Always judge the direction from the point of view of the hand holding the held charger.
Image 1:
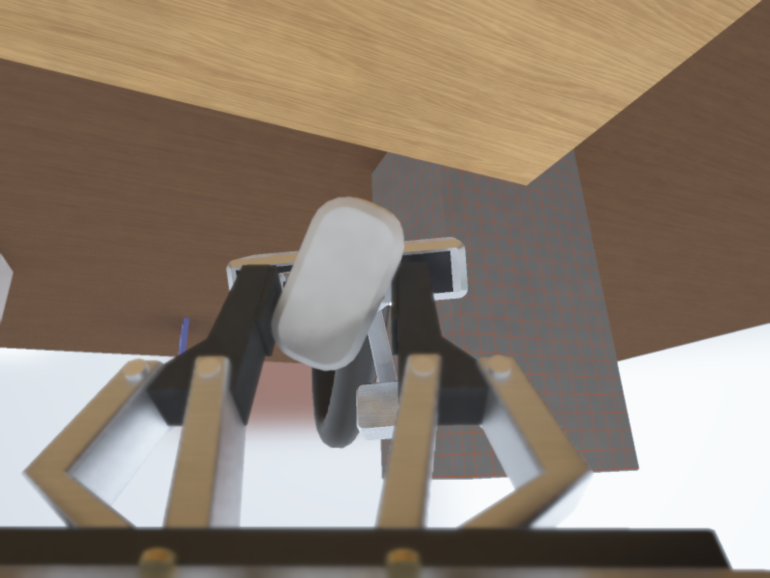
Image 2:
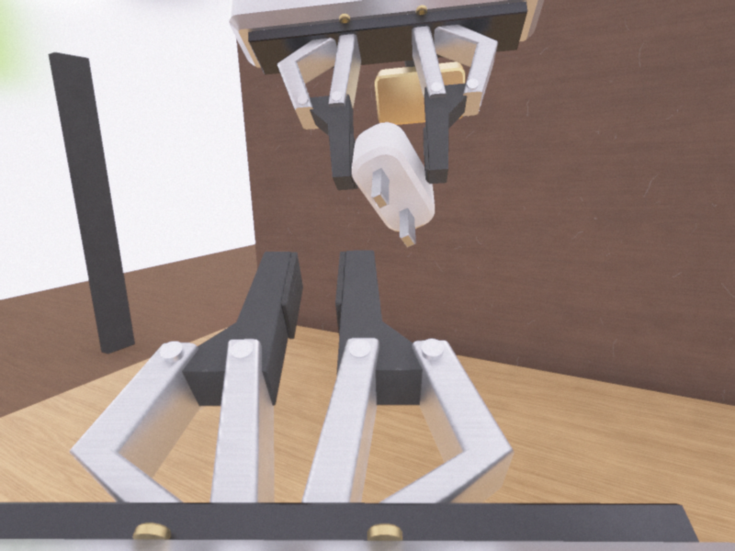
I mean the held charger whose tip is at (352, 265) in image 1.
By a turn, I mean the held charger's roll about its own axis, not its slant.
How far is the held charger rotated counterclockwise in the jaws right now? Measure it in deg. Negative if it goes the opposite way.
-25

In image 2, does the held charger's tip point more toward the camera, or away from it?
Toward

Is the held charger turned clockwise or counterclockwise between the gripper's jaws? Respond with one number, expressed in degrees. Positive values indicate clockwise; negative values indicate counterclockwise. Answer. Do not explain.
25
